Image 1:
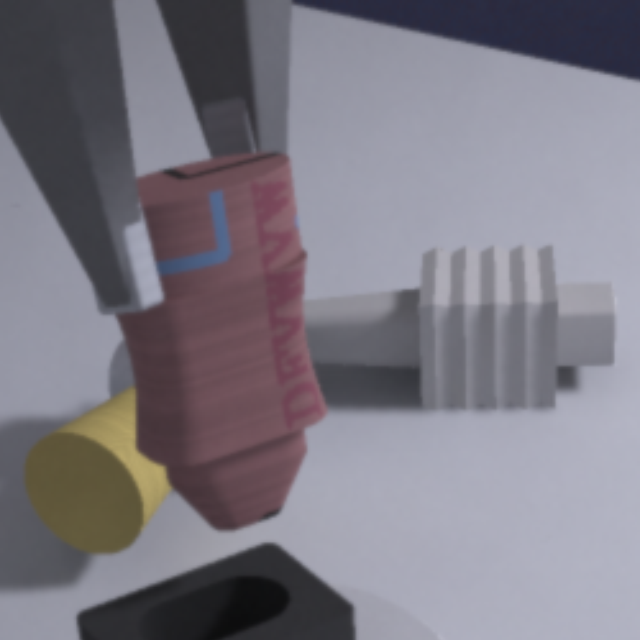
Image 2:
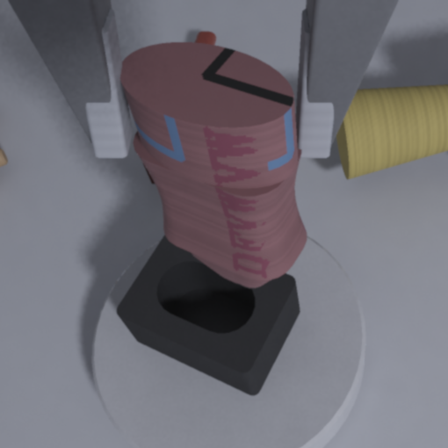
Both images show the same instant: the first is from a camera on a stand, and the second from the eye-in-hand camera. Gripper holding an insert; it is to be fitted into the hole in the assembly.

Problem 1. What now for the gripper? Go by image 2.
Tilt the insert's tail end 3° to the left and 4° nearer to the camera, pivoting on its leading end. Twist it 2° anticlockwise, as seen from its tail end. Shift the insert 9.3 mm to the left and 3.6 mm further from the camera. Then slide it straight in.
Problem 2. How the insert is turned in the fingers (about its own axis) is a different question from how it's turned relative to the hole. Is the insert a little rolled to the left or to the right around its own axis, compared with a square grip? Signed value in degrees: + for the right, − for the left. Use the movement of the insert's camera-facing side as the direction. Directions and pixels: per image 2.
-31
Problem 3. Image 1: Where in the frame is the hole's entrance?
[214, 611]
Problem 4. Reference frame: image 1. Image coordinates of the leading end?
[246, 516]
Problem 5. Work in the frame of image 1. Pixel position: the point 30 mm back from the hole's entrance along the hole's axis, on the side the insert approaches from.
[192, 428]
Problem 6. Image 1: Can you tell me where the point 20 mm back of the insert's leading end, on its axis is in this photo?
[225, 389]
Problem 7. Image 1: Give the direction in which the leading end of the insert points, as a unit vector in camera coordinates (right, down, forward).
[0.12, 0.85, 0.50]
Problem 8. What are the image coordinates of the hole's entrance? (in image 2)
[205, 295]
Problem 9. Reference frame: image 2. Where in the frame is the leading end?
[242, 271]
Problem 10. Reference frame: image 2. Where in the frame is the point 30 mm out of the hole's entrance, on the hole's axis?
[174, 223]
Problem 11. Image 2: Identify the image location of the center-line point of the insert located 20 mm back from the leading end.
[229, 211]
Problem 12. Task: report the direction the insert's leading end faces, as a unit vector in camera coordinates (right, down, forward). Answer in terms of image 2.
[0.11, 0.60, 0.80]
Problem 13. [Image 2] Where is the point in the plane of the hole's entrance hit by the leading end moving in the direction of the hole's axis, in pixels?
[249, 294]
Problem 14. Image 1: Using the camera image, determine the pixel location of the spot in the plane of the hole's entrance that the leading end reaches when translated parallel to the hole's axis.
[252, 579]
